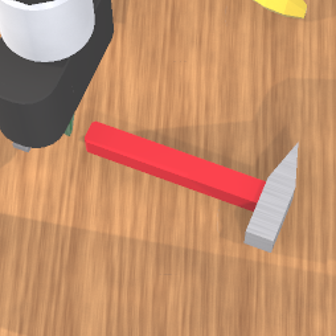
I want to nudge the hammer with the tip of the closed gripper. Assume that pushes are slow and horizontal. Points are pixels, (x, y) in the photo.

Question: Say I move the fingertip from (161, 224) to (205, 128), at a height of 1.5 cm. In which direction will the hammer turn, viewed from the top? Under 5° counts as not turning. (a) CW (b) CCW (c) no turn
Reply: a
